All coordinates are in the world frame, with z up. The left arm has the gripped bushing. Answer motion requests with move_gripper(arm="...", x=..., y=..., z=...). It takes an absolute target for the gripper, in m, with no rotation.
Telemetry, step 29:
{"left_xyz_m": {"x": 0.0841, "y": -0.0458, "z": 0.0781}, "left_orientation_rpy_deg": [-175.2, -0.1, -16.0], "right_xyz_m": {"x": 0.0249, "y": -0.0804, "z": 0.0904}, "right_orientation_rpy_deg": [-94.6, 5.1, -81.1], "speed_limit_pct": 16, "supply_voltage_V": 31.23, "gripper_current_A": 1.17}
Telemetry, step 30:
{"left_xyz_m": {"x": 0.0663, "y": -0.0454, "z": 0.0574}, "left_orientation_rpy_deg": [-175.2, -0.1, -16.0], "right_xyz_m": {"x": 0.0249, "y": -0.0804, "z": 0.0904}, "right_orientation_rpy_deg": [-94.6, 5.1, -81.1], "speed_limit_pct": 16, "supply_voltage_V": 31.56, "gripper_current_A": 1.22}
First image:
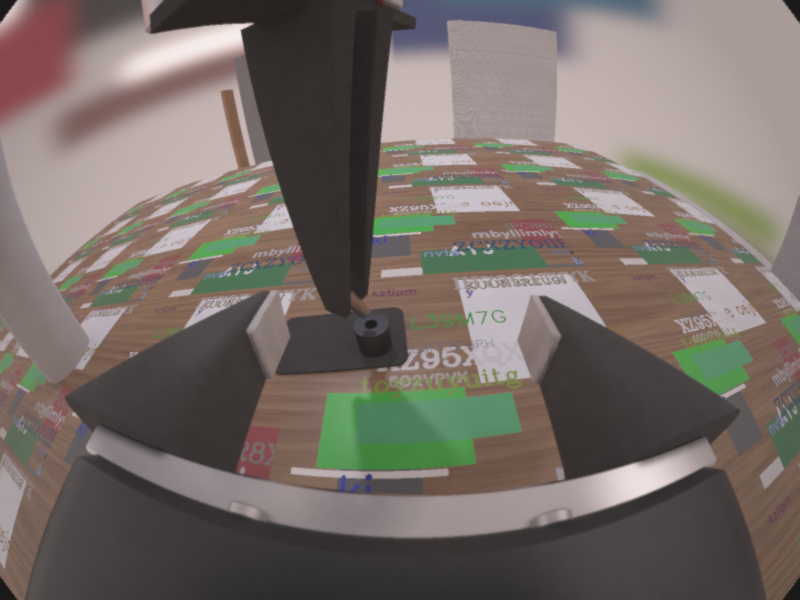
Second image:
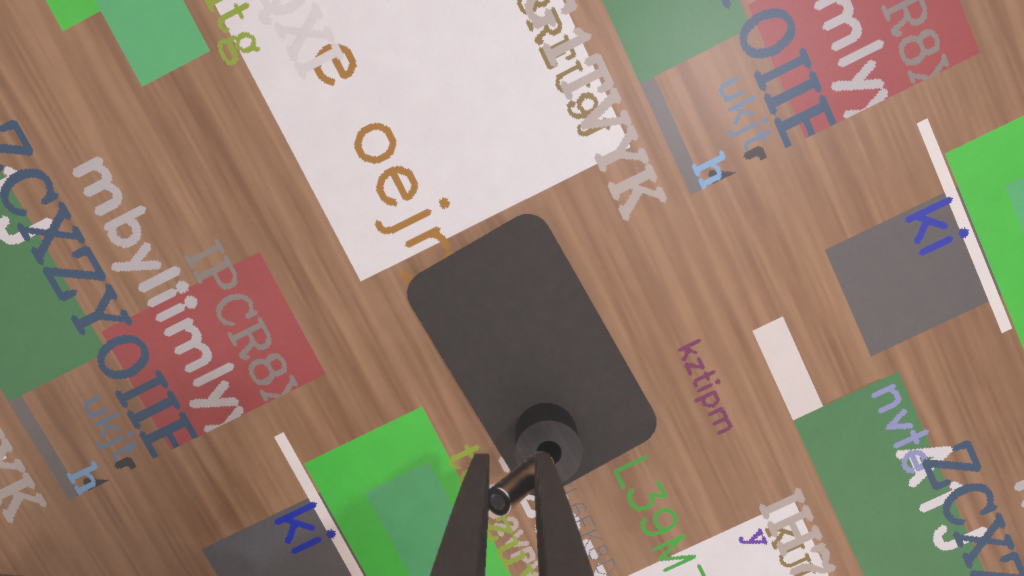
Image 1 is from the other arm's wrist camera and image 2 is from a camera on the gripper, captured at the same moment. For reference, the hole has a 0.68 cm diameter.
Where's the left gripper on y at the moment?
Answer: -0.0454 m
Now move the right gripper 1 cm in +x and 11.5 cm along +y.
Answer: move_gripper(arm="right", x=0.0349, y=0.0346, z=0.0904)
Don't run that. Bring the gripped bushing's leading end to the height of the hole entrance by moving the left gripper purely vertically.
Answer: move_gripper(arm="left", x=0.0663, y=-0.0454, z=0.0478)
